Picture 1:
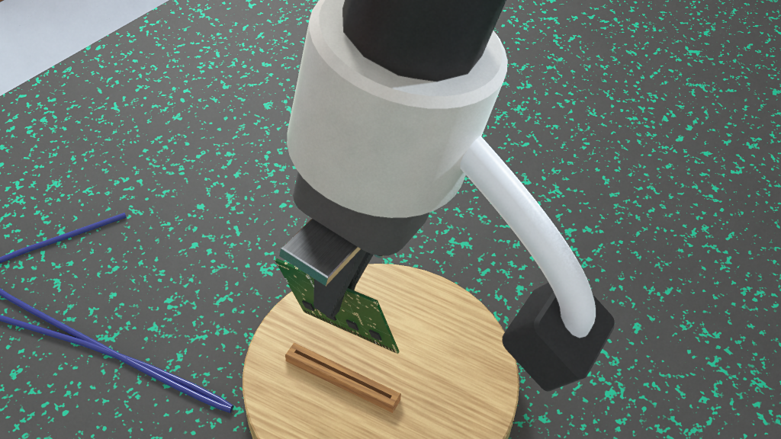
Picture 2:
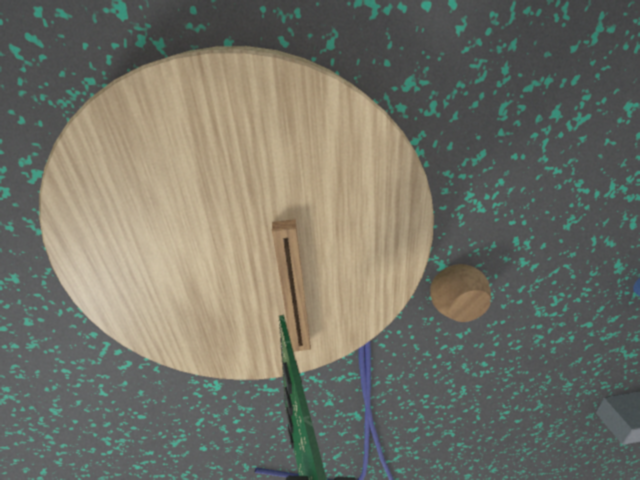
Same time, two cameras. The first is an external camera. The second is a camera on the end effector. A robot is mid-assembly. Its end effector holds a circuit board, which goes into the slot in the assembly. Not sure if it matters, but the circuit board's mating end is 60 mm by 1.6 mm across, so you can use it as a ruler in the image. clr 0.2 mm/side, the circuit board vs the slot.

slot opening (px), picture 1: [342, 373]
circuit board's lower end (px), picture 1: [350, 331]
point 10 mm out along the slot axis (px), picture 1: [342, 363]
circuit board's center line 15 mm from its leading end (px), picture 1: [343, 316]
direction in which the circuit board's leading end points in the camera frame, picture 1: [0.21, 0.59, 0.78]
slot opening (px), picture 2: [294, 298]
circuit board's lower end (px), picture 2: [284, 369]
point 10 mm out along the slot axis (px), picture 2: [295, 314]
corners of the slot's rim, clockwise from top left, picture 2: [282, 239], [288, 238], [302, 345], [298, 345]
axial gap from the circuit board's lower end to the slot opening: 37.1 mm
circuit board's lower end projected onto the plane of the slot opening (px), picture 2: [282, 294]
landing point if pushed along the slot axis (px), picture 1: [350, 369]

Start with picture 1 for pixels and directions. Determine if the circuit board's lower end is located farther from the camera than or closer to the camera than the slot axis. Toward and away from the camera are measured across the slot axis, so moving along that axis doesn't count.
farther

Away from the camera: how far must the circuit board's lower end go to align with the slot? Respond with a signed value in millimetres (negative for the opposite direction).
-2.7

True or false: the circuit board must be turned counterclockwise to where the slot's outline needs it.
True

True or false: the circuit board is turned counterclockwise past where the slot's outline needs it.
False

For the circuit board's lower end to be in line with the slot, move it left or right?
left

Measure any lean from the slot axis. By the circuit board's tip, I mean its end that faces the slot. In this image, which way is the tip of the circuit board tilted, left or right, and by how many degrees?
Right, 14 degrees

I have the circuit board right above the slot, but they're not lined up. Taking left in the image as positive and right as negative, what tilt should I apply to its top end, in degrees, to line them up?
-14°

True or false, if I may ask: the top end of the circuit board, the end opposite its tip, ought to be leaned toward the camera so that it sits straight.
False

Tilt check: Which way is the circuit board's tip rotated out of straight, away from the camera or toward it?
The tip is rotated 3° away from the camera.

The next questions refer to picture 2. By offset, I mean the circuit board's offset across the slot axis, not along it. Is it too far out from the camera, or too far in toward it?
Too far in toward the camera, 2.3 mm.

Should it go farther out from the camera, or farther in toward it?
Farther out from the camera, 2.3 mm.
